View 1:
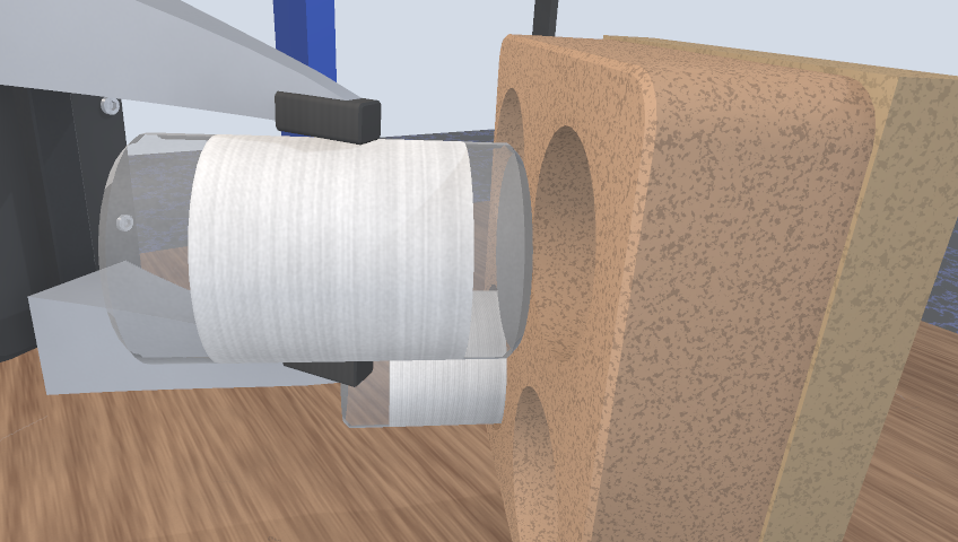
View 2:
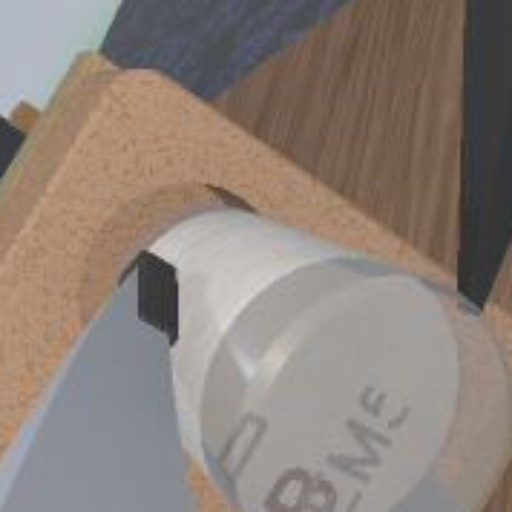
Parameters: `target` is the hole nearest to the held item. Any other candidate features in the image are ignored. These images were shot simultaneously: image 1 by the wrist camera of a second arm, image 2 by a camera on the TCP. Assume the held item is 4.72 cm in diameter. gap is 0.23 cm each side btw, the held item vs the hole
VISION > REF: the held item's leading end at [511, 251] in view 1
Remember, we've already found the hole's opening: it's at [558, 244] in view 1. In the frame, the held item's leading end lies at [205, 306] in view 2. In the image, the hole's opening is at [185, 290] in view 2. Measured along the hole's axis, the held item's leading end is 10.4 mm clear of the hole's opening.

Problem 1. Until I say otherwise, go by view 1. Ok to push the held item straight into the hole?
Yes. It's lined up and straight, so slide it straight in.
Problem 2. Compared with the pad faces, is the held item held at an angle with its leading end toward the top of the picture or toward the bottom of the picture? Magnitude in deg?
2.1° up
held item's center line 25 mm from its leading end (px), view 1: [398, 250]
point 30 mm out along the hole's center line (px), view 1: [423, 243]
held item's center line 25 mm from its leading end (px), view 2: [248, 337]
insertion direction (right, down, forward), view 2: [-0.37, -0.15, 0.92]
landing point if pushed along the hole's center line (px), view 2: [190, 296]
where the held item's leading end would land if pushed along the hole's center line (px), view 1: [557, 251]
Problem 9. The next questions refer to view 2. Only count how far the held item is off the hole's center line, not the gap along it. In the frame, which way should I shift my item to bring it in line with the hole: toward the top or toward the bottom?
top
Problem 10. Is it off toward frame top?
No
